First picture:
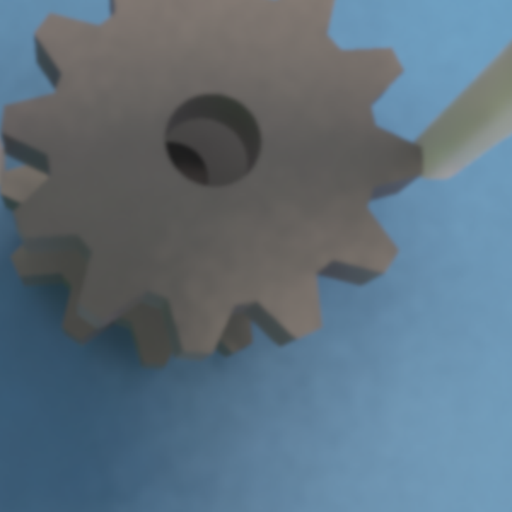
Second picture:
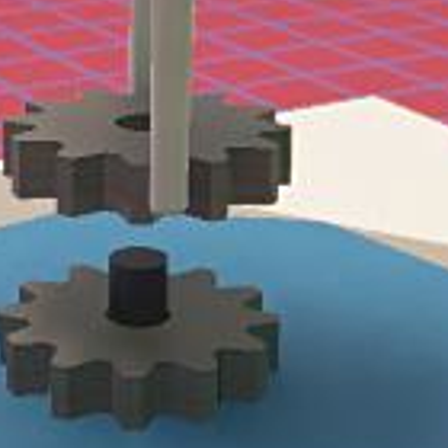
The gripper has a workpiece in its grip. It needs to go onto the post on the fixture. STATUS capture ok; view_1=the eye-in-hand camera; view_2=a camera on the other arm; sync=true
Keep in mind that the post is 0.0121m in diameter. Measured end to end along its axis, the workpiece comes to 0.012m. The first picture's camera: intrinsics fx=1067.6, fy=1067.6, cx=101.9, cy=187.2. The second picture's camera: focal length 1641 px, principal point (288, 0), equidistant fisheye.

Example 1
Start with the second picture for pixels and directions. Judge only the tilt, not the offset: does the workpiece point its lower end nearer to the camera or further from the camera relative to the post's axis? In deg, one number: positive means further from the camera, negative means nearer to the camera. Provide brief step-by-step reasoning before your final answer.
If it were straight, the workpiece would be seen about 70° from end-on
It's seen about 72° from end-on
Its top leans 72 - 70 = 2° further from the camera, so its lower end points nearer to the camera
Answer: -2
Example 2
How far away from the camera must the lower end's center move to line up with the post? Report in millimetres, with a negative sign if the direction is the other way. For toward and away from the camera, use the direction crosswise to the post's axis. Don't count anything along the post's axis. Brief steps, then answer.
The second picture: lower end at (147, 178), post at (138, 257)
The first picture: lower end at (202, 161), post at (171, 177)
Let g be the gap along the axis, d the offset away from the second picture's camera, and s the offset to the right in the second picture
s ≈ 1.5 mm
In the second picture it looks 16.0 mm out along the axis: 0.92 g + 0.38 d = 16.0
In the first picture it looks 3.9 mm across the axis (right is positive): 0.98 d + 0.19 s = 3.9
Solving: g = 15.9 mm, d = 3.7 mm
Answer: -3.7
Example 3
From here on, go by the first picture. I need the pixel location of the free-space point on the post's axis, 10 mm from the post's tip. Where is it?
(175, 161)
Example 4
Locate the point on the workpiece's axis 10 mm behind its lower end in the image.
(211, 143)
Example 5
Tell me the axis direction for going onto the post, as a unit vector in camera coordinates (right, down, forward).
[0.00, 0.24, 0.97]
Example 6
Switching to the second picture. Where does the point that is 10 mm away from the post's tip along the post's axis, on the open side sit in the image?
(139, 211)
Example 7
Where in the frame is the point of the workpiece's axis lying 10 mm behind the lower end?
(148, 130)
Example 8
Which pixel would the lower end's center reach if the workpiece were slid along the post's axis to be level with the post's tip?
(146, 250)
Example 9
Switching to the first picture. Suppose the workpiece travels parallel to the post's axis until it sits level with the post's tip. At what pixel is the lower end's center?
(193, 187)
